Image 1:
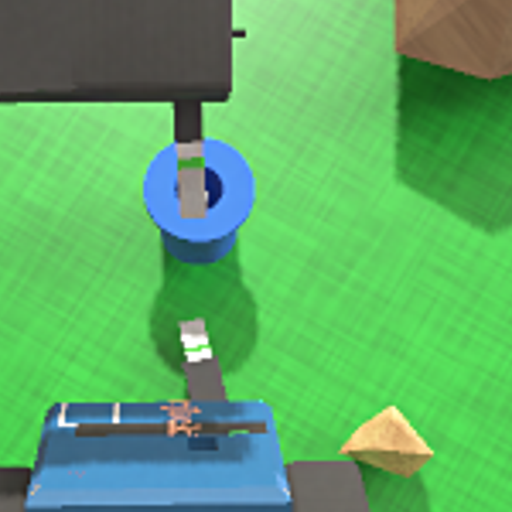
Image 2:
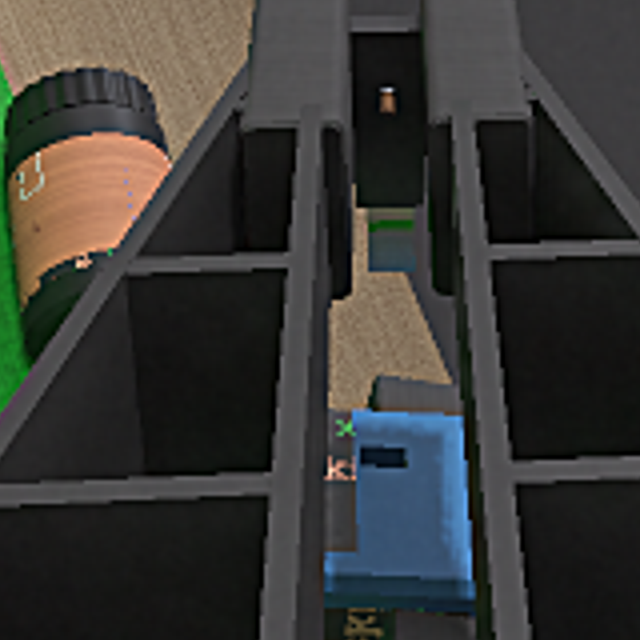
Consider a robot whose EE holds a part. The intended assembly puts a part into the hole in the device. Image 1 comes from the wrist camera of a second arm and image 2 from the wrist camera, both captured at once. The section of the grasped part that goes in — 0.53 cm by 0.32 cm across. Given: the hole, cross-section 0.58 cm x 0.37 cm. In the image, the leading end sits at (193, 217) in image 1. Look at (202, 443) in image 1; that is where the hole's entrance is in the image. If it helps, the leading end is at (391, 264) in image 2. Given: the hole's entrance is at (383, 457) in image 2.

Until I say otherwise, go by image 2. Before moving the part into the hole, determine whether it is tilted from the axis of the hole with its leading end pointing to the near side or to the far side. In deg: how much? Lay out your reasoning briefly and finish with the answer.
If it were straight, the part would be seen about 56° from end-on
It's seen about 53° from end-on
Its rear end leans 56 - 53 = 3° to the near side, so its leading end points to the far side
Answer: 3° to the far side
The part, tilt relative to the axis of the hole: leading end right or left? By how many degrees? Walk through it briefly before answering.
Leading end at (391, 264)
30 mm back along its center line: (386, 37)
If it were straight, that would be at (425, 32)
The difference has a component of 37.9 px left
At about 9.32 px/mm, that's 37.9 / 9.32 = 4.1 mm
Its rear end leans asin(4.1 / 30) = 8° that way, so its leading end points right
Answer: 8° right
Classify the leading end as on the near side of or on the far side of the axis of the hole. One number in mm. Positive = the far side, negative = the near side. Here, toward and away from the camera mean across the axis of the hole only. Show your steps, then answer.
Image 2: leading end at (391, 264), hole at (383, 457)
Image 1: leading end at (193, 217), hole at (202, 443)
Let g be the gap along the axis, d the offset away from image 2's camera, and s the offset to the right in image 2
s ≈ -2.3 mm
In image 2 it looks 21.2 mm out along the axis: 0.77 g + 0.64 d = 21.2
In image 1 it looks -0.9 mm across the axis (right is positive): 0.99 d - 0.11 s = -0.9
Solving: g = 28.5 mm, d = -1.2 mm
Answer: -1.2
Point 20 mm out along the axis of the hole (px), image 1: (201, 289)
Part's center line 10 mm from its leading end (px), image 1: (189, 134)
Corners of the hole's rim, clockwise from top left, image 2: (359, 445), (406, 448), (407, 468), (359, 466)
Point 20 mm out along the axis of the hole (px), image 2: (403, 321)
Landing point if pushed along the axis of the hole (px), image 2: (363, 460)
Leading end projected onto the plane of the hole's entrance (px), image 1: (195, 437)
